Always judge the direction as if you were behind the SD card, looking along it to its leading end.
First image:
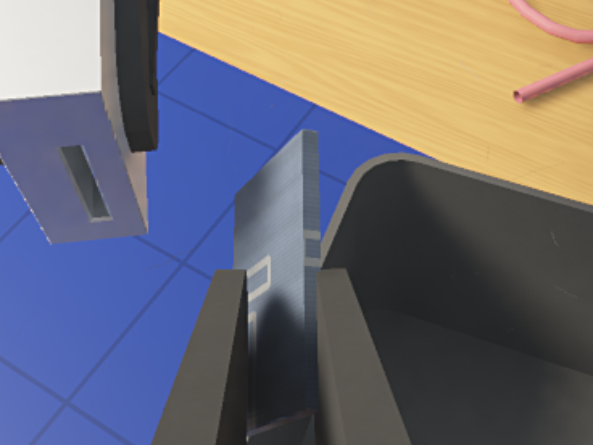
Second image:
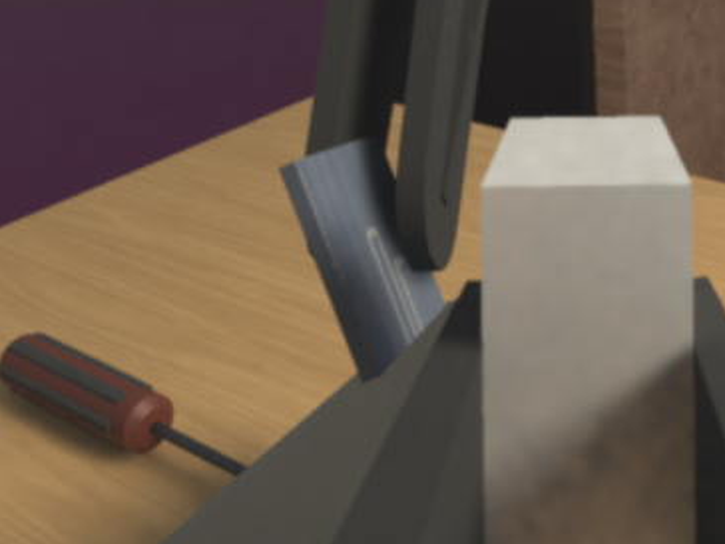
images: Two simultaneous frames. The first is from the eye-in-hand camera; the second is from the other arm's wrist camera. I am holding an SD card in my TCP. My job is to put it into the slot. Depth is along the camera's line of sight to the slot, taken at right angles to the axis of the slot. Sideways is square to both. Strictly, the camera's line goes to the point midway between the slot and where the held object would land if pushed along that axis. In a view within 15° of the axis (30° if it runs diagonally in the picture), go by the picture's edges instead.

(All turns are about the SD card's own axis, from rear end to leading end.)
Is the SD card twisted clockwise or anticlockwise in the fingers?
Clockwise
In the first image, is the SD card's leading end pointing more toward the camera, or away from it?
Away
